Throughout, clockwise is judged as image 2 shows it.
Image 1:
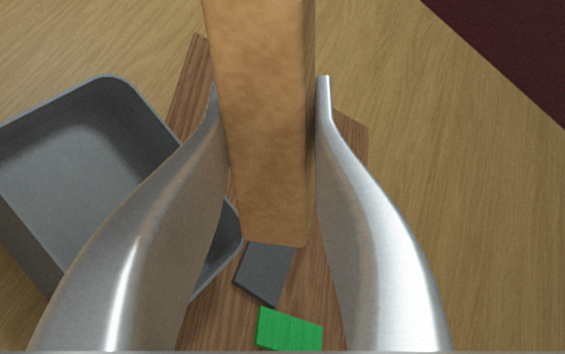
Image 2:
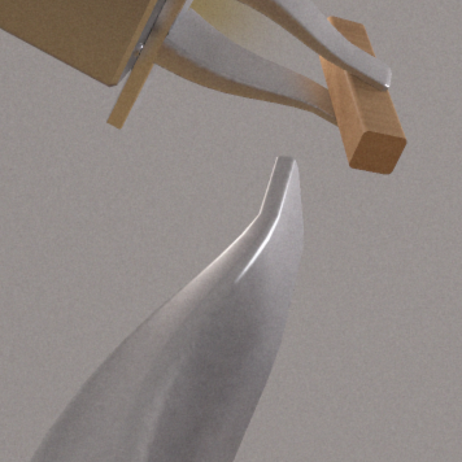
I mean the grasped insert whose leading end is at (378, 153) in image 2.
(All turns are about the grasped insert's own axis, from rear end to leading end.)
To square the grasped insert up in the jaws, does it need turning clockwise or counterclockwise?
Clockwise
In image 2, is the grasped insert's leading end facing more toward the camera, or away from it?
Toward
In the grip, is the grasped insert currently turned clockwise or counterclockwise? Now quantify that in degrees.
9° counterclockwise
